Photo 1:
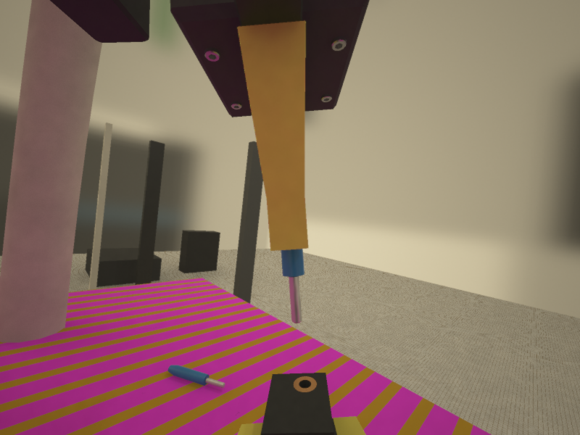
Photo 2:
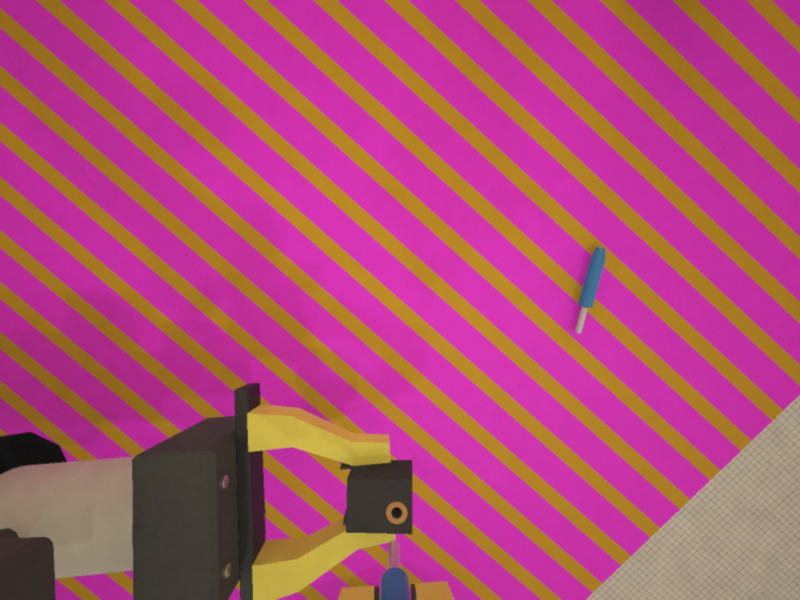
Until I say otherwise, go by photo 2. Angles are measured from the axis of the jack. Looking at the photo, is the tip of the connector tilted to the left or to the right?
To the left.
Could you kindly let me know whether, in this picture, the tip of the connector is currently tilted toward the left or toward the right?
The tip is tilted toward the left.
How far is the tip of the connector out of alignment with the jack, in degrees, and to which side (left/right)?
4 degrees, left
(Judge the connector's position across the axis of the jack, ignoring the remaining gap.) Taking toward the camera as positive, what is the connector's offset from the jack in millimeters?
2 mm
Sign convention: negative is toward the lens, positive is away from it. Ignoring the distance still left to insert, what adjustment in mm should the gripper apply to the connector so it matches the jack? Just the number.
2
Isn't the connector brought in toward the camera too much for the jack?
Yes
